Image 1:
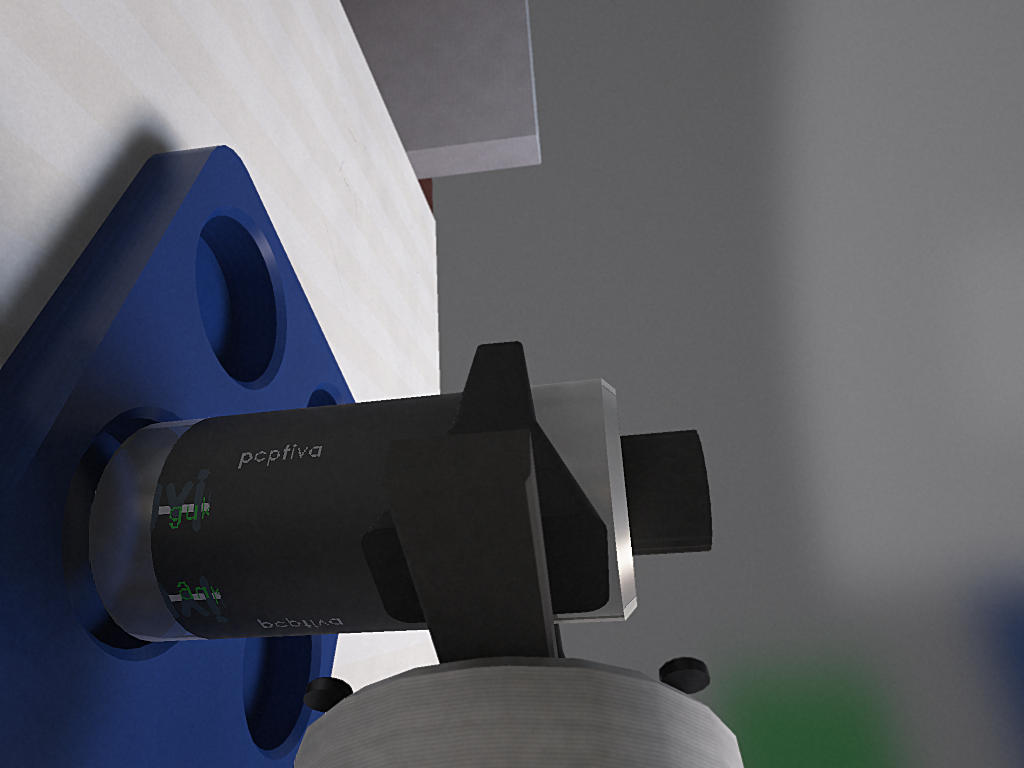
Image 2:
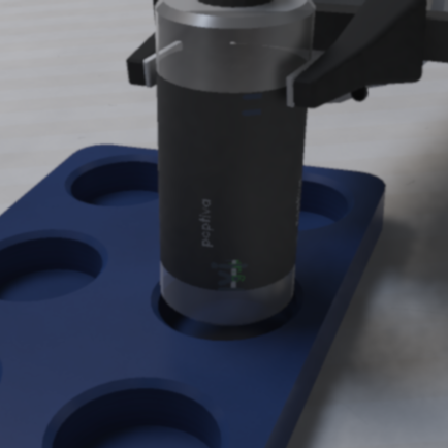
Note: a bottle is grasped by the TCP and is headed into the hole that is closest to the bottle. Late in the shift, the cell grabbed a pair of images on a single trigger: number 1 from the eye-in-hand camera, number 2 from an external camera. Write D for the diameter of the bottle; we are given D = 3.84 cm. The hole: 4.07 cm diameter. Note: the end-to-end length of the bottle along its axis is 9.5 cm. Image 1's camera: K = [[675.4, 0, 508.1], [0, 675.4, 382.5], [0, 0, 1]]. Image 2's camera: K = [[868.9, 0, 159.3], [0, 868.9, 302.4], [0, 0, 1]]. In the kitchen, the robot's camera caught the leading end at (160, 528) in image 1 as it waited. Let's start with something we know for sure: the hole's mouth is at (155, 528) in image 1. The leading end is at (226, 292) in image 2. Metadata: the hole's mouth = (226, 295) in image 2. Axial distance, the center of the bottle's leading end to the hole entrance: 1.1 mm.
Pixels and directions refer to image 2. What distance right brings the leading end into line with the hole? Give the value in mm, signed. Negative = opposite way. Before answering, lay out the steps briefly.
Leading end at (226, 292), hole at (226, 295)
Gap along the axis ≈ 1.1 mm
Pushed straight in, it lands at (226, 295)
Its miss has a component of 0.2 px right
Scale that way ≈ 3.44 px/mm
Offset = 0.2 / 3.44 = 0.1 mm
So: -0.1

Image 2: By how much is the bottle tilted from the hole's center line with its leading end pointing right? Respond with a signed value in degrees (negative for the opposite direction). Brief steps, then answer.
Leading end at (226, 292)
50 mm back along its center line: (231, 129)
If it were straight, that would be at (221, 130)
The difference has a component of 10.1 px right
At about 3.86 px/mm, that's 10.1 / 3.86 = 2.6 mm
Its rear end leans asin(2.6 / 50) = 3° that way, so its leading end points left
So: -3

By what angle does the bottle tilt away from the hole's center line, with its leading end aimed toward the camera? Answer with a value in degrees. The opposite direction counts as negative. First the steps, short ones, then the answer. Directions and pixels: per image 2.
Leading end at (226, 292)
50 mm back along its center line: (231, 129)
If it were straight, that would be at (221, 130)
The difference has a component of 0.8 px away from the camera
At about 1.5 px/mm, that's 0.8 / 1.5 = 0.5 mm
Its rear end leans asin(0.5 / 50) = 1° that way, so its leading end points toward the camera
So: +1
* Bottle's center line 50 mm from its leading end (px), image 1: (427, 509)
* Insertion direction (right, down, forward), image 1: [-0.99, 0.09, 0.10]
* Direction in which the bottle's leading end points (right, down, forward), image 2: [0.02, 0.84, 0.54]
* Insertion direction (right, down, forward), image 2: [0.07, 0.83, 0.55]
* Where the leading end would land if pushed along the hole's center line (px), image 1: (155, 529)
